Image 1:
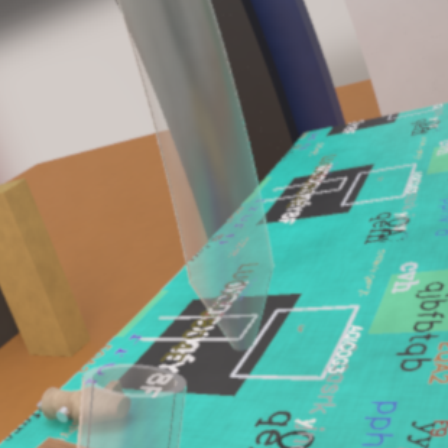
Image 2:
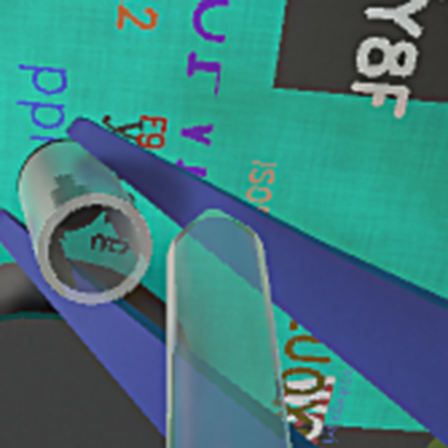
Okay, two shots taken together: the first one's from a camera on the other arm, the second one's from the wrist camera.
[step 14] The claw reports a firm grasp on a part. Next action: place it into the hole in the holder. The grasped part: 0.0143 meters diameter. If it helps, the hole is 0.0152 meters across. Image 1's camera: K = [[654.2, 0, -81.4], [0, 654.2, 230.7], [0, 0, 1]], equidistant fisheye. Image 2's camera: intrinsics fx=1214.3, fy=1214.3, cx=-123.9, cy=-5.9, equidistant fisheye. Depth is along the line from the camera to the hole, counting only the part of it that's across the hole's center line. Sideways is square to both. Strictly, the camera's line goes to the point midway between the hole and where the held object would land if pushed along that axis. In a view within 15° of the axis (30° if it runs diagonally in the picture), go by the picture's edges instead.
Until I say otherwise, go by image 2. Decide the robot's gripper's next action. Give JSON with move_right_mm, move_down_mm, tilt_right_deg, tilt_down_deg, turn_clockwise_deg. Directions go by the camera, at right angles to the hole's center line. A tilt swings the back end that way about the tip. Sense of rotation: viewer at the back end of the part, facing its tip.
{"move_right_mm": -17.3, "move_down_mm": 7.0, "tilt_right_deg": 10, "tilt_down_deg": -13, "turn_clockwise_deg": 0}
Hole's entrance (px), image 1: (134, 379)
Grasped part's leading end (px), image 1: (243, 346)
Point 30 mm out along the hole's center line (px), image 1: (144, 209)
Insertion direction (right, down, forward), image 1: [0.00, 1.00, 0.10]
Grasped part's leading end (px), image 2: (212, 219)
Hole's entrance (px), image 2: (94, 249)
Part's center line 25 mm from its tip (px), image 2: (219, 303)
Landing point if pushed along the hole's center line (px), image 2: (201, 206)
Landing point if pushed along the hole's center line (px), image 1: (238, 391)
